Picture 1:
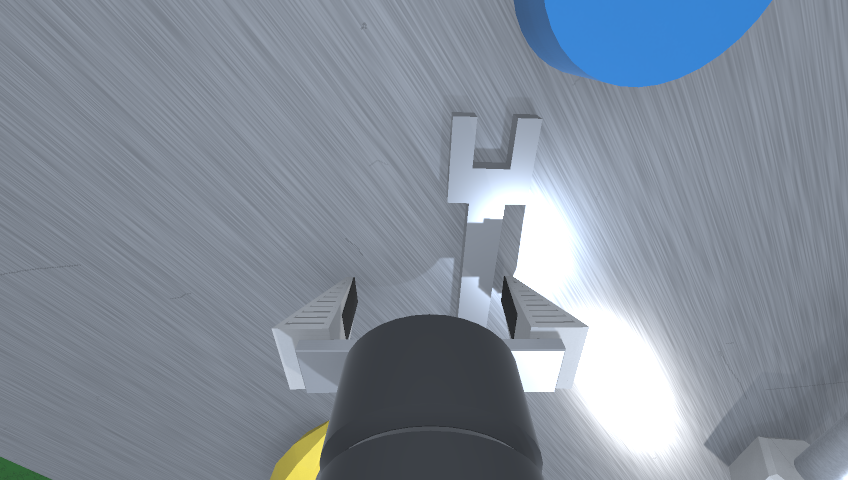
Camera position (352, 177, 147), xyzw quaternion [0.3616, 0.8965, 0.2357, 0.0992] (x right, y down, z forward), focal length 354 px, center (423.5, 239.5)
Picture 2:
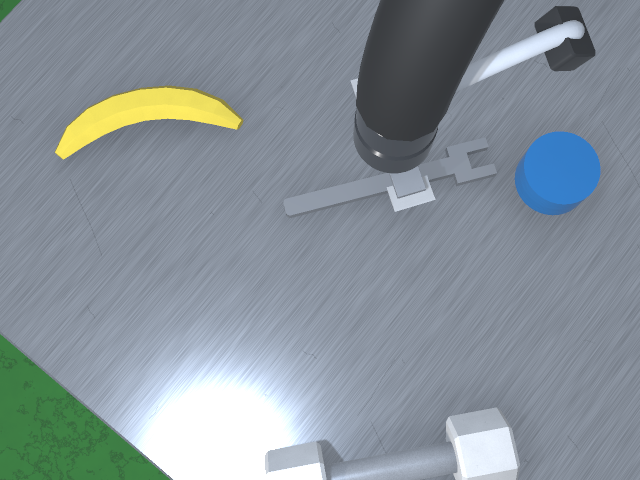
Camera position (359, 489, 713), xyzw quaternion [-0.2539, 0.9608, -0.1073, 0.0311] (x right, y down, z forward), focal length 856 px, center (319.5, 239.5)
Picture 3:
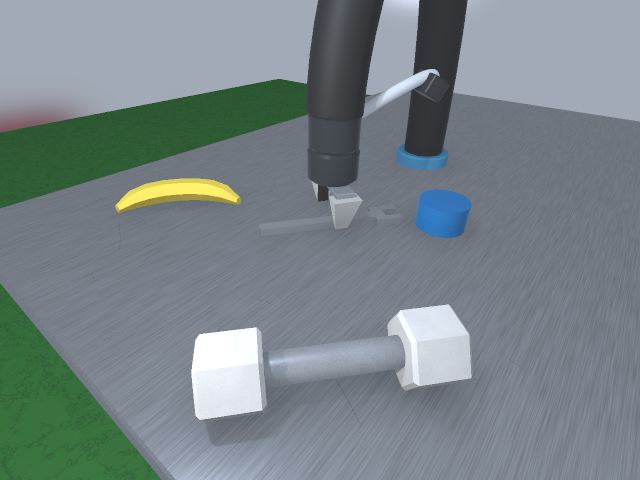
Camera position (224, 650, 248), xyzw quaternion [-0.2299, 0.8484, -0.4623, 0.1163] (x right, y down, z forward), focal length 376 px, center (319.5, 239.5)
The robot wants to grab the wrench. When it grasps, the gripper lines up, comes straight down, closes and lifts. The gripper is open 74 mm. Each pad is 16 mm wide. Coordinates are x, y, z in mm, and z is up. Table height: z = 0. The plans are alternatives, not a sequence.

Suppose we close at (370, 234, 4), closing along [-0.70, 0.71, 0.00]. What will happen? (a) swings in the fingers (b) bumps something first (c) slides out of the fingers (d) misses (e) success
e

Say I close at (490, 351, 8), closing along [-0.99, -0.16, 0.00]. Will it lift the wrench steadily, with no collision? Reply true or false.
false

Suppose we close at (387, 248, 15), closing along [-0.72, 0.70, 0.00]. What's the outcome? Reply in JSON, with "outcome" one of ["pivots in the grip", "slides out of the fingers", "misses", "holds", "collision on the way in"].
{"outcome": "misses"}

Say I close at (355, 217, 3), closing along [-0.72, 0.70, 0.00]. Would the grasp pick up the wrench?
Yes.

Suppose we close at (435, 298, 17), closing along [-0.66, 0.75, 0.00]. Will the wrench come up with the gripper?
No.

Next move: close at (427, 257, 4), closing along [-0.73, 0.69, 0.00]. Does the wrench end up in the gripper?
Yes

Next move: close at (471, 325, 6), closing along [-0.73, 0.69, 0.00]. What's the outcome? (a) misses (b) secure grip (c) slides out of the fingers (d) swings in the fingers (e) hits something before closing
b

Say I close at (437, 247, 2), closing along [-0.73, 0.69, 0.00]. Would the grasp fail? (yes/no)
yes

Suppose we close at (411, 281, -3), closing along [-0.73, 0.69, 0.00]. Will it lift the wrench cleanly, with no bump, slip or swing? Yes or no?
No
